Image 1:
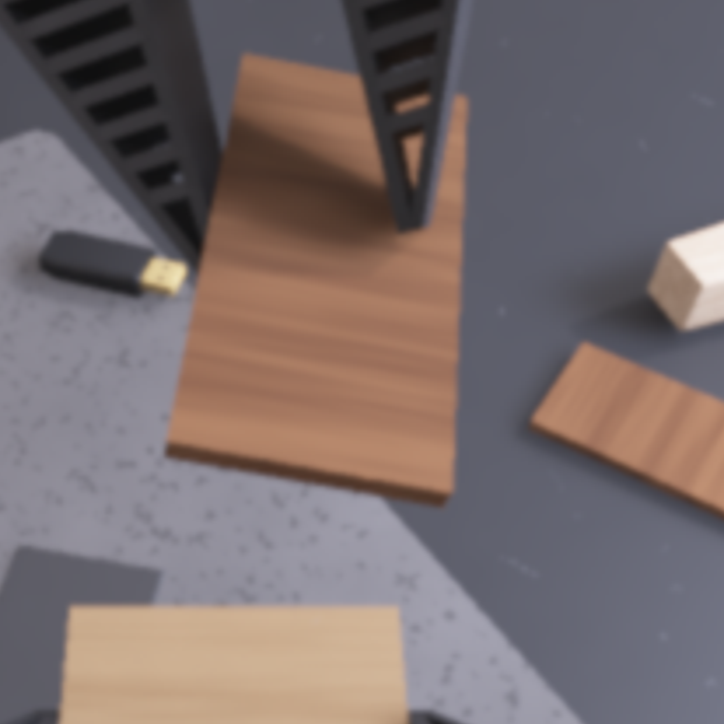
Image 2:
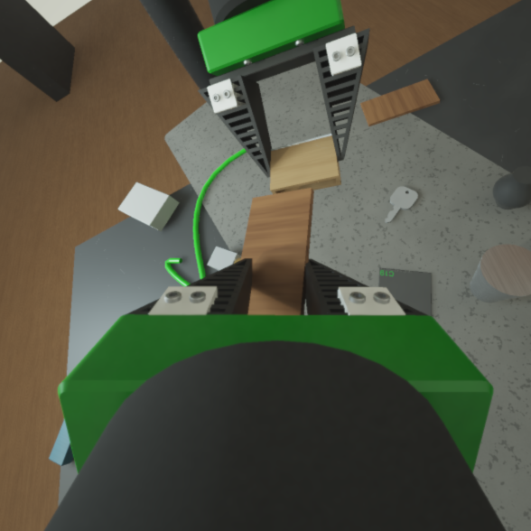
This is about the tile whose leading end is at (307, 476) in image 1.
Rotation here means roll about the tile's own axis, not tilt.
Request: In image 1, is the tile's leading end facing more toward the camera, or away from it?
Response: toward
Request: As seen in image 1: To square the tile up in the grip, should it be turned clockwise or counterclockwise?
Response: counterclockwise
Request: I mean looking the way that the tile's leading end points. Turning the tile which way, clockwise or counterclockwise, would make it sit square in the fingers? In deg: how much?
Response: 28.6° clockwise
